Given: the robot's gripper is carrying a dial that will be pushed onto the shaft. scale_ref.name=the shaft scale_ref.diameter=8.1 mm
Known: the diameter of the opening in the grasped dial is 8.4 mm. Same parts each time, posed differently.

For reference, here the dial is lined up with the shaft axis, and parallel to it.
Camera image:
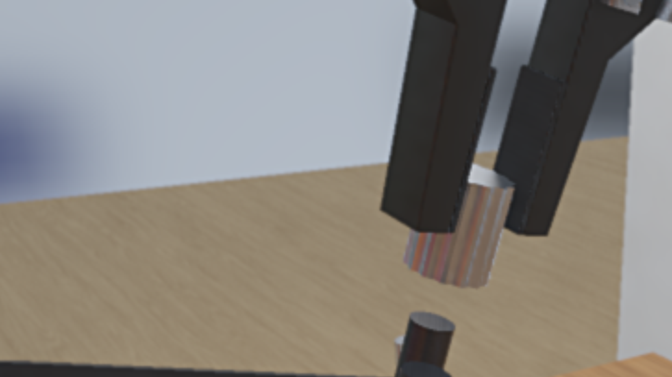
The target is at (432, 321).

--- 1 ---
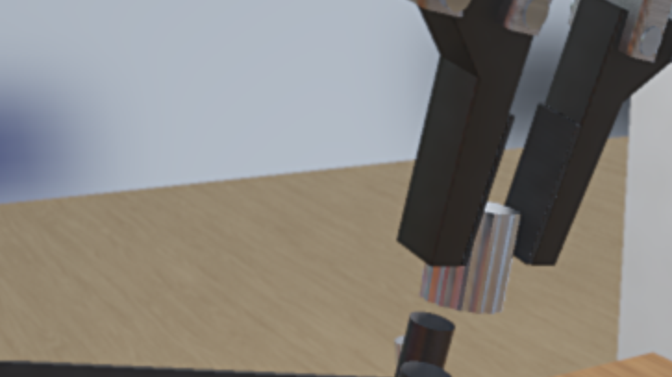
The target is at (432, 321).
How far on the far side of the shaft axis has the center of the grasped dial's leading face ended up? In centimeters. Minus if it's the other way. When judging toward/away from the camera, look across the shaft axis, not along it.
0.40

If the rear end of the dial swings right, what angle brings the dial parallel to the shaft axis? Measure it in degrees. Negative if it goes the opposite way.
5
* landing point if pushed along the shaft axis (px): (456, 319)

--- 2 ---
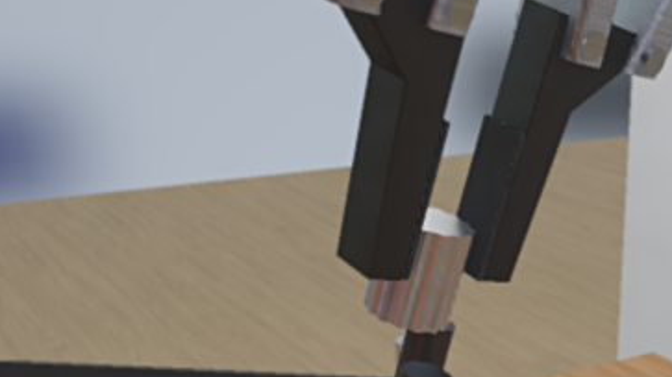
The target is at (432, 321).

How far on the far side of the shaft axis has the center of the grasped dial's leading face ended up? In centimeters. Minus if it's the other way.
-0.10

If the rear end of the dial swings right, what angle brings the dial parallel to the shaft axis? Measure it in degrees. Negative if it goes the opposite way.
-1
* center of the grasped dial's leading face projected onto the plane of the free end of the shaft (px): (405, 315)

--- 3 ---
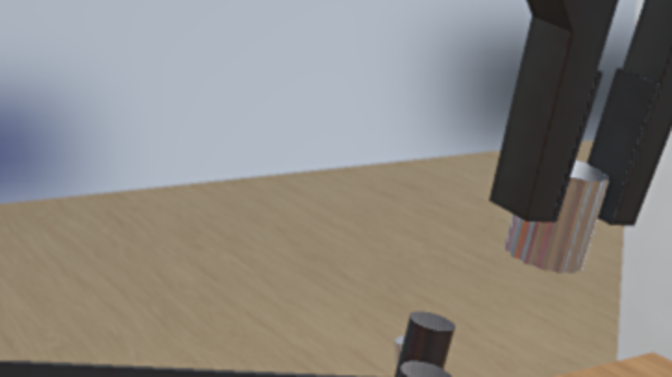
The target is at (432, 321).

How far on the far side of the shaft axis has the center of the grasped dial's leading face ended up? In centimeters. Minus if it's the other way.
1.64

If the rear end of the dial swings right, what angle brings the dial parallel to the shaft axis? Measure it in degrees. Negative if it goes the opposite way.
1
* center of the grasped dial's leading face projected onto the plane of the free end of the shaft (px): (524, 318)

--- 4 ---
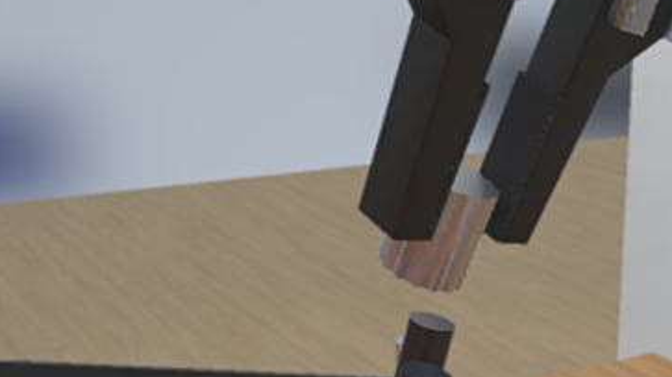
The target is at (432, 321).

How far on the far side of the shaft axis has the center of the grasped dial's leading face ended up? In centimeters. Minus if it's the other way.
-0.17

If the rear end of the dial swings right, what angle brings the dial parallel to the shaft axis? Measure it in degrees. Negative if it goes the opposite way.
-6
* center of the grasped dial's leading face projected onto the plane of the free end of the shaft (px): (408, 317)

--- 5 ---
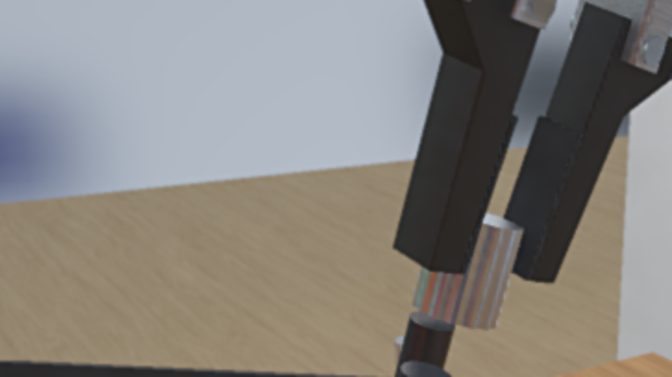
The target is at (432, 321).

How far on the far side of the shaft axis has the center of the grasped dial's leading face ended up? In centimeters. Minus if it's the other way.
-0.27

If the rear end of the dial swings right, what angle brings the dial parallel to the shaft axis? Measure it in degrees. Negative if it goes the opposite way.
0
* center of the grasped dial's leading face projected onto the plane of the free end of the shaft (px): (449, 331)

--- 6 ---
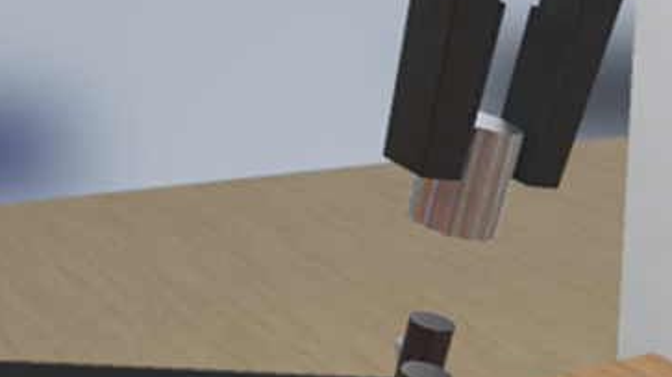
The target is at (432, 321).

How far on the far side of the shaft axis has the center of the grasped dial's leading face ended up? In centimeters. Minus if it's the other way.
-0.46

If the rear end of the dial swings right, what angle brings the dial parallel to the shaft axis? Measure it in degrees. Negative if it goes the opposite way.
0
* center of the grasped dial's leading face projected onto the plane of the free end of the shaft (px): (424, 328)

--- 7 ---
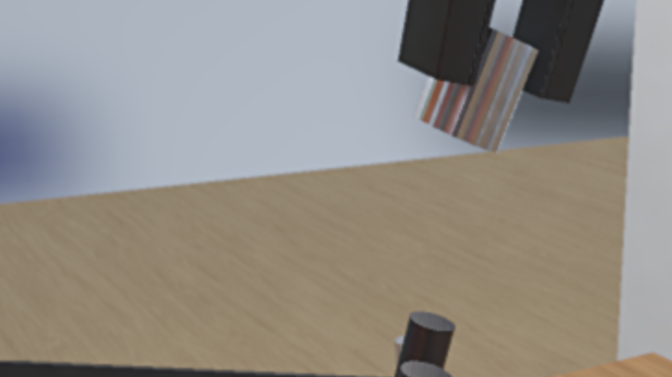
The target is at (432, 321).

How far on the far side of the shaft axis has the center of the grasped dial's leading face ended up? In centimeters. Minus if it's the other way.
0.41

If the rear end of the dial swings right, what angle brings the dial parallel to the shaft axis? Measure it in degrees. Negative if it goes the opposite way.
-7
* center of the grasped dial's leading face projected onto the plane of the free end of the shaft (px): (411, 307)
